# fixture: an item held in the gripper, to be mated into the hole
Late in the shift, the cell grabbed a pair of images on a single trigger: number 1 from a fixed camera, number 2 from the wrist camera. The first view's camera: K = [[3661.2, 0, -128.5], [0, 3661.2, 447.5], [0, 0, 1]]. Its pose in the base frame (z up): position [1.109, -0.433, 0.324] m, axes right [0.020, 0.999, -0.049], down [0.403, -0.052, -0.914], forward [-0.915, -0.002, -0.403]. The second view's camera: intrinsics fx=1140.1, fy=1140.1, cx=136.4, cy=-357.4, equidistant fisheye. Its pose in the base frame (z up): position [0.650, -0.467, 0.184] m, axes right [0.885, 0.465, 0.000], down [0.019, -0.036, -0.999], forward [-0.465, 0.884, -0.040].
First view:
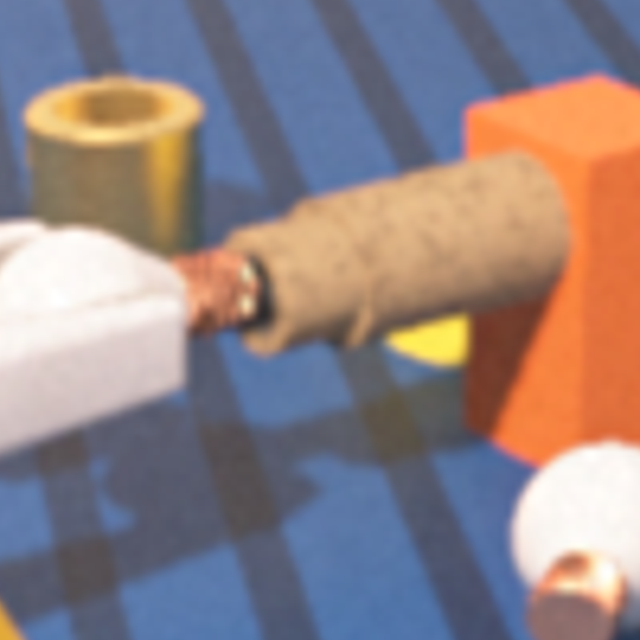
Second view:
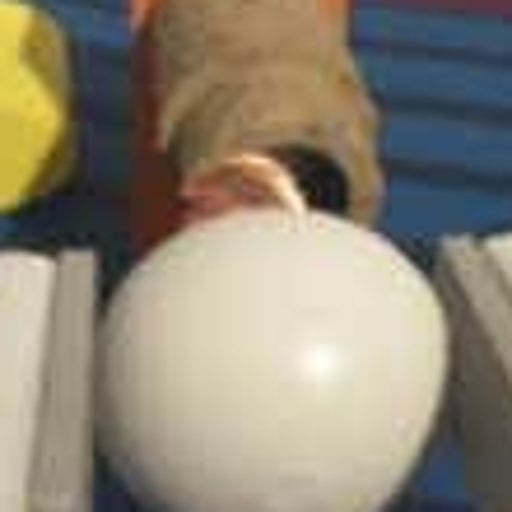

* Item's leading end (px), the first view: x=235, y=288
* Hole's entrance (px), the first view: x=252, y=294
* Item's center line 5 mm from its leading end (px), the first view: x=206, y=294
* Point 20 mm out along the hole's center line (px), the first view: x=135, y=324
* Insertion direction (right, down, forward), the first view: [0.88, -0.23, 0.42]
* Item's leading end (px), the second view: x=240, y=208
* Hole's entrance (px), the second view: x=283, y=202
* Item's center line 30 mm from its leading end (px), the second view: x=276, y=403
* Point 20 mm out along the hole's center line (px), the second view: x=313, y=327
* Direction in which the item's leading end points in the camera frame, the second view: [0.00, 0.00, 1.00]
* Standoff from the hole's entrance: 0.04 cm
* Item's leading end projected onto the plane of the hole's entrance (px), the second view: x=240, y=206
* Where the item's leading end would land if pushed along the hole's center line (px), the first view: x=237, y=287

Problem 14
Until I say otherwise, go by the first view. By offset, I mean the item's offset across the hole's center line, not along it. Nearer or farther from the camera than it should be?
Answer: farther

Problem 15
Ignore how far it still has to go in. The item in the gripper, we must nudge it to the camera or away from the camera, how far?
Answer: To the camera, 3.7 mm.

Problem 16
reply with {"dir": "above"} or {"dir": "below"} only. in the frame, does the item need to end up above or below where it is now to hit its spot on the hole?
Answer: {"dir": "below"}

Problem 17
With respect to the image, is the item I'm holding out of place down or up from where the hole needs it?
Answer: up
